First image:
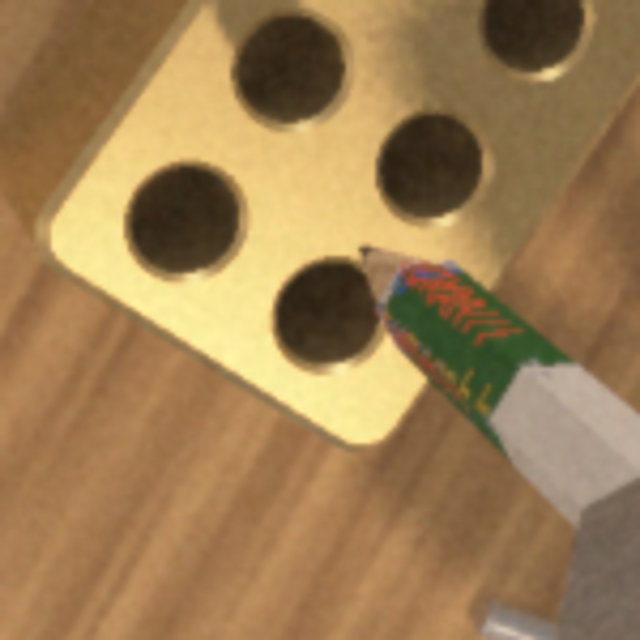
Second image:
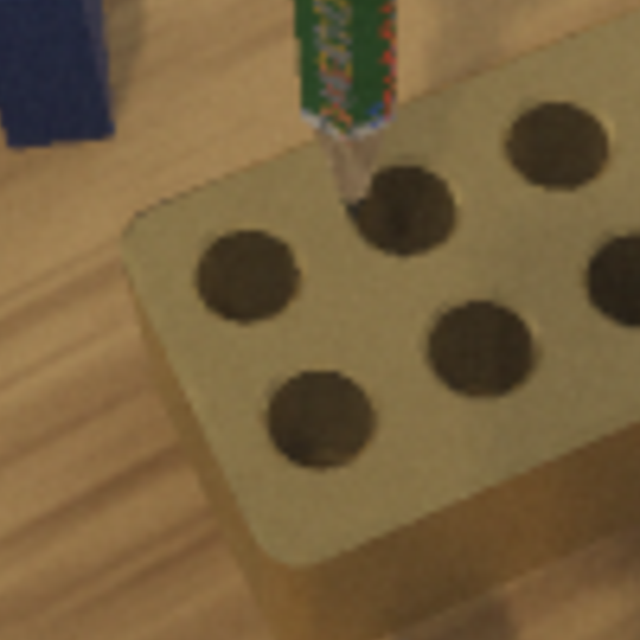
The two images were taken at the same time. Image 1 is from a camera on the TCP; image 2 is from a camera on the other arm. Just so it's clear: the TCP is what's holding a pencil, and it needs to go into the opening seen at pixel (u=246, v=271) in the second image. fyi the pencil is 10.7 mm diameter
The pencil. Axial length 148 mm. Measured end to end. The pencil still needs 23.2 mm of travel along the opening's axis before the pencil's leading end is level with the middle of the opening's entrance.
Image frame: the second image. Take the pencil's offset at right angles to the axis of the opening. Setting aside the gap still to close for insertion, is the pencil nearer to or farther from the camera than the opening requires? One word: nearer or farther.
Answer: nearer

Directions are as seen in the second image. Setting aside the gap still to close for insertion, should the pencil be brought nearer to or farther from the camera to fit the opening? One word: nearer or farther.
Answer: farther

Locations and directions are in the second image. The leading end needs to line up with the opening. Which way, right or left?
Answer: left
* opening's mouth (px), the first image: (187, 222)
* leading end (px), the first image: (363, 249)
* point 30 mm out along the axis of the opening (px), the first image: (245, 289)
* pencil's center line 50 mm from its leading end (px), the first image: (509, 382)
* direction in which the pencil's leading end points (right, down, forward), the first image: [-0.34, -0.18, 0.92]
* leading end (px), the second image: (354, 215)
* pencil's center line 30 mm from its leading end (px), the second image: (347, 59)
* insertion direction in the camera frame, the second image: [0.04, 0.40, 0.91]
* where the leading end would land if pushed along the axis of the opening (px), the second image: (358, 312)
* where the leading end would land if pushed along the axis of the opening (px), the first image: (310, 201)

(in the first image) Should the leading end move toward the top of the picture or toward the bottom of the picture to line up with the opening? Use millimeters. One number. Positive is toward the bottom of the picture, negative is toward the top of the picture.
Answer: +1.2
